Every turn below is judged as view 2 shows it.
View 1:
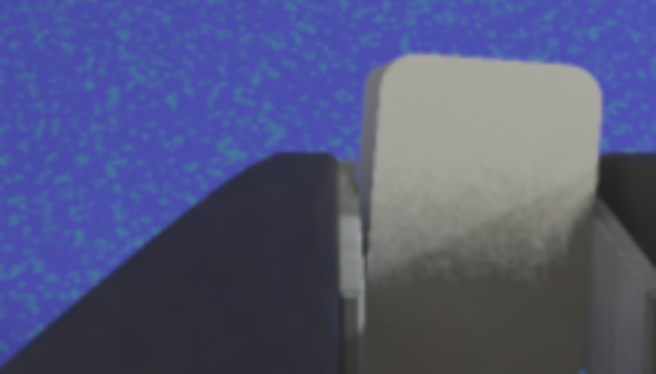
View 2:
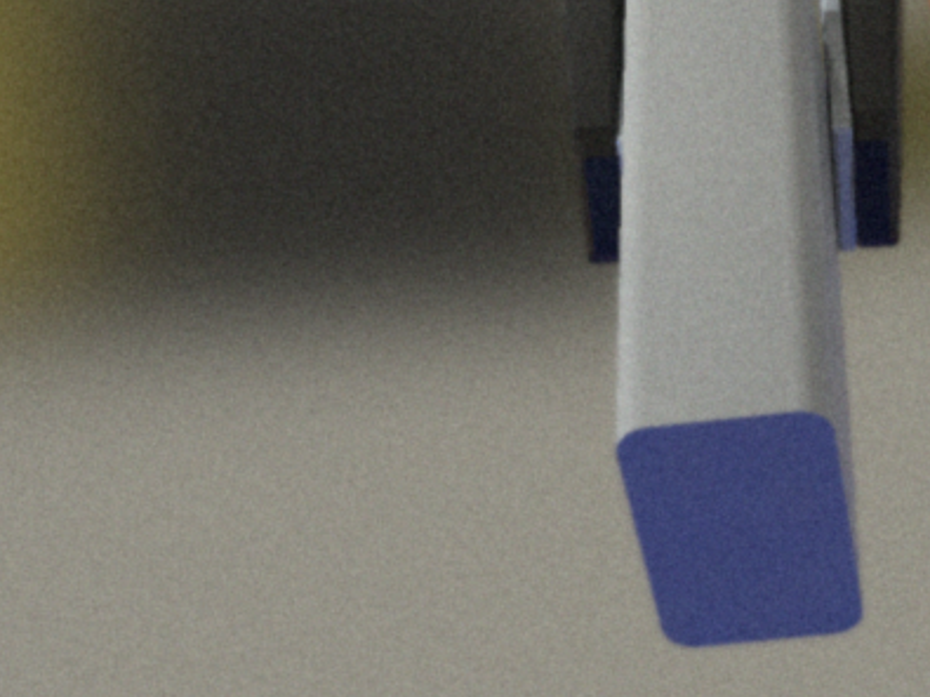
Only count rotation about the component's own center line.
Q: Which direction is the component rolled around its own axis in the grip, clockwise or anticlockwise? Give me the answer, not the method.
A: anticlockwise
